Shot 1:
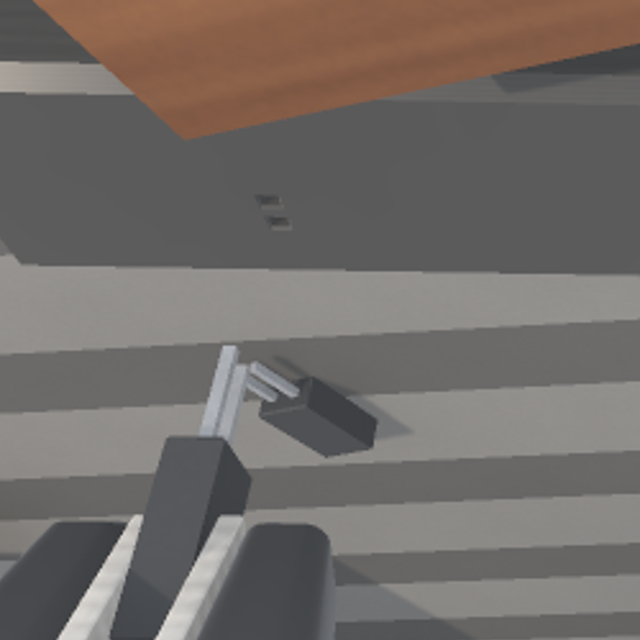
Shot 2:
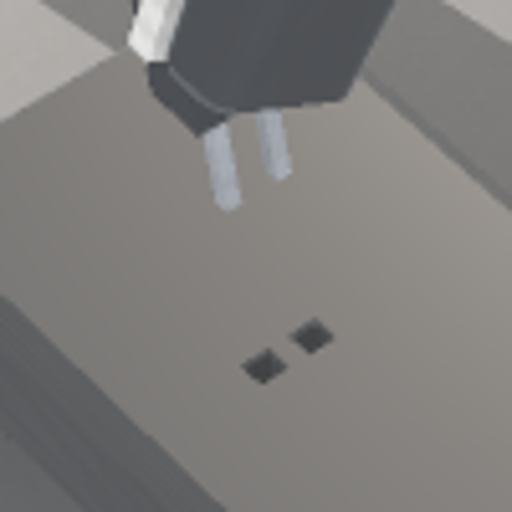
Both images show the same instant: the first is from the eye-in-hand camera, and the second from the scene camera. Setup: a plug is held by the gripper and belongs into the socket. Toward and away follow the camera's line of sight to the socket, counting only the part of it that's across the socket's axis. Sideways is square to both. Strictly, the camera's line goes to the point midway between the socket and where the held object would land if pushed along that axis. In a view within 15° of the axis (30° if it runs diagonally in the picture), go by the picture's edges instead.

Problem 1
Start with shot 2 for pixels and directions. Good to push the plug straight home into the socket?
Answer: Yes. It's lined up and straight, so push it straight in.

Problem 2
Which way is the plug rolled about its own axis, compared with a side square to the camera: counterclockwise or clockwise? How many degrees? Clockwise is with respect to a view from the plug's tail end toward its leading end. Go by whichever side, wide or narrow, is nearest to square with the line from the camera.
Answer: 28 degrees counterclockwise
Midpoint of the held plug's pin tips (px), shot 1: [237, 358]
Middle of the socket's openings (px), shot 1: [274, 212]
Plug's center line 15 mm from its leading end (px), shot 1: [190, 534]
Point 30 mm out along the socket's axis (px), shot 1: [189, 537]
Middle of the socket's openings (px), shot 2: [288, 351]
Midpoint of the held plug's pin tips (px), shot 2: [254, 187]
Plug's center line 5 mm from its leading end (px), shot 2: [242, 128]
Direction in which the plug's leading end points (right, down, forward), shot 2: [-0.02, 0.62, 0.79]
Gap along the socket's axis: 15 mm
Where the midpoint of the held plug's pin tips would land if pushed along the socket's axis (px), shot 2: [286, 353]
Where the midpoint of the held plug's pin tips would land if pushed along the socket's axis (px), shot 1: [274, 213]

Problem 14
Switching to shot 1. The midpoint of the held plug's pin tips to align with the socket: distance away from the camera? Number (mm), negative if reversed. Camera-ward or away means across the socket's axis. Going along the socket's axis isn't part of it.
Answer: 0
